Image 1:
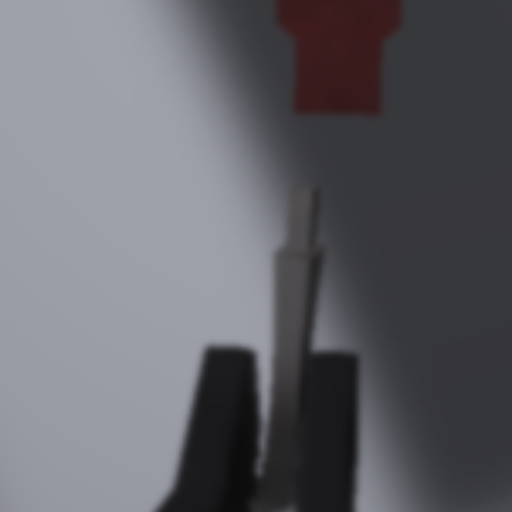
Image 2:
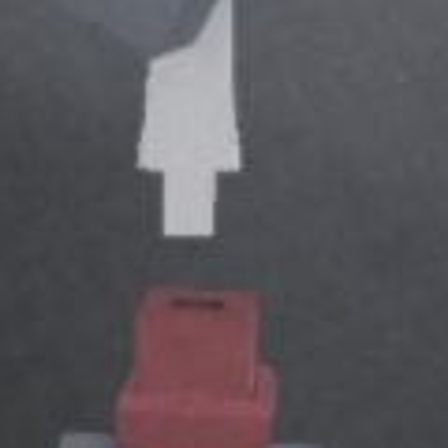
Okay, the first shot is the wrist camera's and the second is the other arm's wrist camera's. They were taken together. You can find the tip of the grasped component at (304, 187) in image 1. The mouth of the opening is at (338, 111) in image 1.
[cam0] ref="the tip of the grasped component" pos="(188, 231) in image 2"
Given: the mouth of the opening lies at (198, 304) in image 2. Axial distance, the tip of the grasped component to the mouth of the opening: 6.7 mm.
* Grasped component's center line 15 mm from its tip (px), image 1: (292, 351)
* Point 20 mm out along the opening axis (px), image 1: (333, 333)
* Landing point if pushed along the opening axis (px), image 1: (306, 110)

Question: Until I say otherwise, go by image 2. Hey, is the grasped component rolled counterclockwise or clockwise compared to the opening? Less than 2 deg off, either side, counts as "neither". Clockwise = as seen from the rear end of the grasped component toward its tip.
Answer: Counterclockwise

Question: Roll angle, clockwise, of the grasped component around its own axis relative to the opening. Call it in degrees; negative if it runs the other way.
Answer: -8

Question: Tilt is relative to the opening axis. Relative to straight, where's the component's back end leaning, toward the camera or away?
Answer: It's leaning toward the camera.

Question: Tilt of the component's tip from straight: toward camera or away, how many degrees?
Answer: Away, 3°
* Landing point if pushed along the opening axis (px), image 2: (187, 314)
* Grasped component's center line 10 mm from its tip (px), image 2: (189, 104)

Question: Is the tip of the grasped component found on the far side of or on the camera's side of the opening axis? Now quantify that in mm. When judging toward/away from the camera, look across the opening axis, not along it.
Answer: 2.6 mm to the camera's side

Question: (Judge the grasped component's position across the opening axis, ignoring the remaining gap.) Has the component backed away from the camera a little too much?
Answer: No

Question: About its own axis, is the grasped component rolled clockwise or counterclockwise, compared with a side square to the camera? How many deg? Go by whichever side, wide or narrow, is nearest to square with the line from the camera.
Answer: Hard to tell from this view: somewhere between 26 deg clockwise and 10 deg counterclockwise. I'd look again from closer, or from another side.
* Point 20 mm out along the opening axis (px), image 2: (202, 57)

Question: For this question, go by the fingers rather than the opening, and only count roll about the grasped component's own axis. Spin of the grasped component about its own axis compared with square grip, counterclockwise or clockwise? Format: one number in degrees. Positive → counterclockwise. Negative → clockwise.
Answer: 6

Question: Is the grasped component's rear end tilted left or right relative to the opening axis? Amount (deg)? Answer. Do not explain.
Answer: 0 deg
